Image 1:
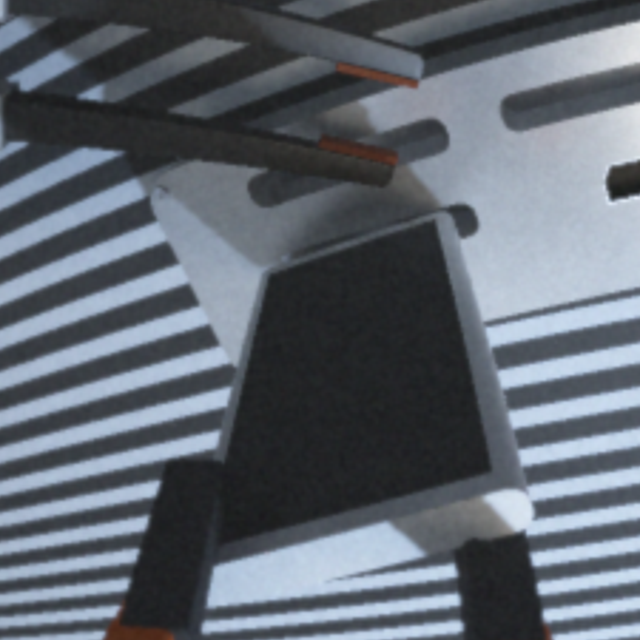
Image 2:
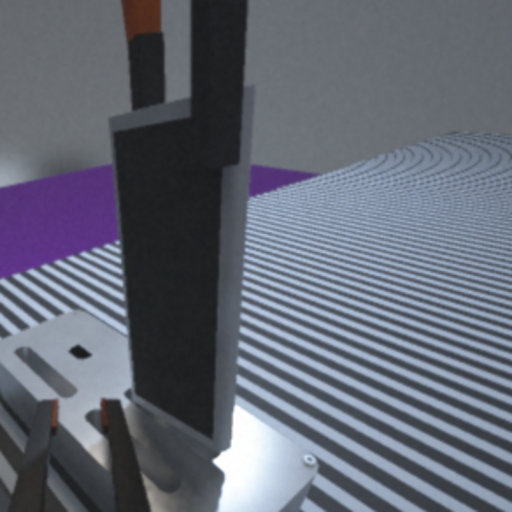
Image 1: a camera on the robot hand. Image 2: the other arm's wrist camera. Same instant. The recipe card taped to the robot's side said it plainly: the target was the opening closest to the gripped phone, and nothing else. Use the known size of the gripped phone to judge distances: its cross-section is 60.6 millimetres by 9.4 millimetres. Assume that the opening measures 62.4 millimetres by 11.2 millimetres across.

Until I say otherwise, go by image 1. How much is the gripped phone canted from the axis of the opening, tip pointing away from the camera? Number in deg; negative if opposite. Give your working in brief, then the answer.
If it were straight, the gripped phone would be seen about 25° from end-on
It's seen about 22° from end-on
Its back end leans 25 - 22 = 3° nearer to the camera, so its tip points further from the camera
Final answer: 3
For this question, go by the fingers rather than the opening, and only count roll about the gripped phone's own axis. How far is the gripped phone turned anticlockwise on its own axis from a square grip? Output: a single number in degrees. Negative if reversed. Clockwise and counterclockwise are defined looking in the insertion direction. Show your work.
Across its tip, its midline runs from (262,285) to (453,222)
Square in the fingers, that would run from (254,251) to (458,259)
So it's rolled about 22° anticlockwise
Final answer: 22
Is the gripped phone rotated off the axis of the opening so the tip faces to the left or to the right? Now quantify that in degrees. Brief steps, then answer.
Tip at (356,253)
50 mm back along its center line: (355,331)
If it were straight, that would be at (322,332)
The difference has a component of 30.3 px to the right
At about 4.13 px/mm, that's 30.3 / 4.13 = 7.3 mm
Its back end leans asin(7.3 / 50) = 8° that way, so its tip points to the left
Final answer: 8 deg left
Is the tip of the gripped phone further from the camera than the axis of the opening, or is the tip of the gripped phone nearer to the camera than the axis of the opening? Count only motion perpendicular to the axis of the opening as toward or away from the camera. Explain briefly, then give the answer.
Image 1: tip at (356,253), opening at (377,244)
Image 2: tip at (177,419), opening at (168,419)
Let g be the gap along the axis, d the offset away from image 1's camera, and s the offset to the right in image 1
s ≈ -4.7 mm
In image 1 it looks 5.0 mm out along the axis: 0.4 g + 0.92 d + 0.02 s = 5.0
In image 2 it looks 0.5 mm out along the axis: 0.71 g + 0.09 d + 0.7 s = 0.5
Solving: g = 4.9 mm, d = 3.4 mm
Final answer: Further
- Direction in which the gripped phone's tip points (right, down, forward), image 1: [0.05, -0.62, 0.78]
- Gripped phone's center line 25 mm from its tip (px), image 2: (176,375)
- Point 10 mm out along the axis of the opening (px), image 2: (169,405)
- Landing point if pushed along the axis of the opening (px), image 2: (176,426)
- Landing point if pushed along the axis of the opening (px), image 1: (359,247)
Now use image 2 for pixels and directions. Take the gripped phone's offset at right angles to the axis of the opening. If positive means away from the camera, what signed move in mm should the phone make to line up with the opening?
+4.1 mm
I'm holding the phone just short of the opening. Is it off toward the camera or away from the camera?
It's off toward the camera.
